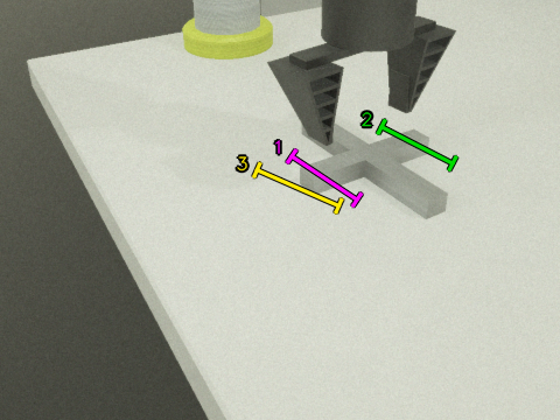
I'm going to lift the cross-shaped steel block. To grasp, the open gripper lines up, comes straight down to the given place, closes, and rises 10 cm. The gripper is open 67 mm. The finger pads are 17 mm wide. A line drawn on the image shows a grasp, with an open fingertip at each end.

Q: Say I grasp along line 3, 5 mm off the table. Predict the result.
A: It slips out as the fingers close.
